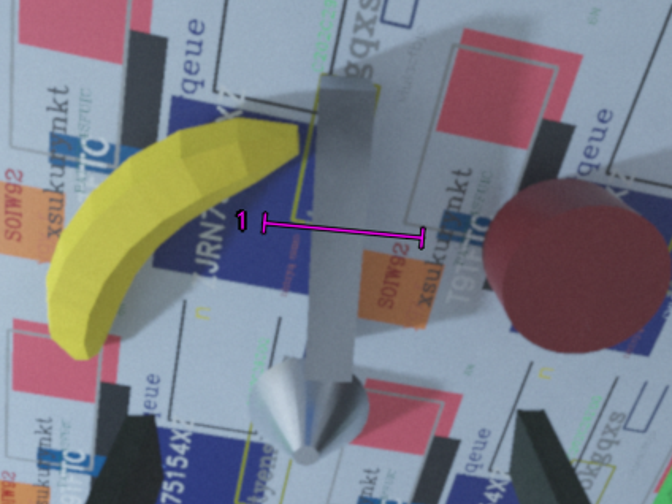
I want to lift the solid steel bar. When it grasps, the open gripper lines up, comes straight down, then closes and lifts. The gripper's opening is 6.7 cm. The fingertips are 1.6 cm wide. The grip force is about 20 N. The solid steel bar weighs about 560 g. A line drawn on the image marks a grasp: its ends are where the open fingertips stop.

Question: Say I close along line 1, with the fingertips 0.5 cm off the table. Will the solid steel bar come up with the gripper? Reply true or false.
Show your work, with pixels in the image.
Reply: Open fingertips: (264, 223) and (422, 237)
Way in: clear.
The fingers overlap it by 2.5 cm from their tips.
Width at the pads: 1.9 cm
Once gripped, the pads press on it head-on.
Weight: about 560 g
Center of mass: (336, 233), 0.3 cm horizontally from the middle of where it's gripped
The pads can hold that.
Answer: true
